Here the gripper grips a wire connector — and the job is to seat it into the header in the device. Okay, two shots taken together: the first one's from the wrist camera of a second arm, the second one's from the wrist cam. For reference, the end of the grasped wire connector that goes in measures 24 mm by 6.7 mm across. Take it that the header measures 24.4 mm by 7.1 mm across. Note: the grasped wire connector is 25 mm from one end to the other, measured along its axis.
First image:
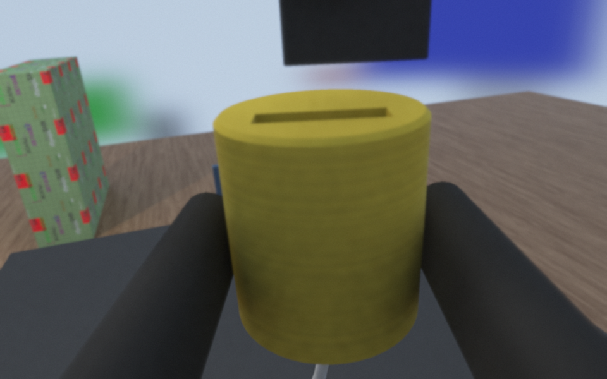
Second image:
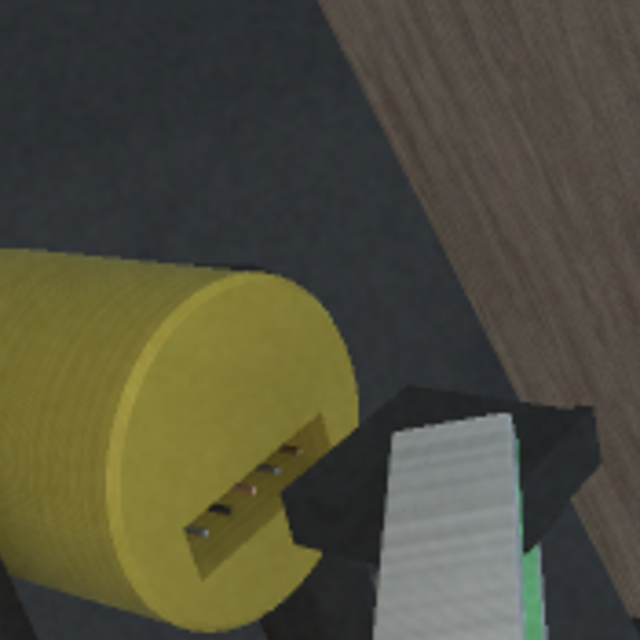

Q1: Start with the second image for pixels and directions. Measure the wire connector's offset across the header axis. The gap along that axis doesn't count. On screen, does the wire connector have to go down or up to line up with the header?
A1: Down
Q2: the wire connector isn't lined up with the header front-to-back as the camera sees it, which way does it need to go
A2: forward, toward the camera
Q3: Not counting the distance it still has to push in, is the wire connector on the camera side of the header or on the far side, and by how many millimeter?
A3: On the far side, 3.2 mm.
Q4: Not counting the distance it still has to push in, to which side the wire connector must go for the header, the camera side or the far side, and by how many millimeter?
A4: To the camera side, 3.2 mm.
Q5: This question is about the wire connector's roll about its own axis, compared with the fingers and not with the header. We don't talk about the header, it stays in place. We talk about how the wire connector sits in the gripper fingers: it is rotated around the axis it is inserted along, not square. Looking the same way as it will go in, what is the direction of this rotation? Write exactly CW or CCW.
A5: CW
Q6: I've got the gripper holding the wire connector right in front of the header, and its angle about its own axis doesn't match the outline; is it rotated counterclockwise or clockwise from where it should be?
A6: It's rotated 2° clockwise from where it should be.
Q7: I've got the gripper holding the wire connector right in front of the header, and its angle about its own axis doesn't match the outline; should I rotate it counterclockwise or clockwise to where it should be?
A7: Rotate it 2° counterclockwise.
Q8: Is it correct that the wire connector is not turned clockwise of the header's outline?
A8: No
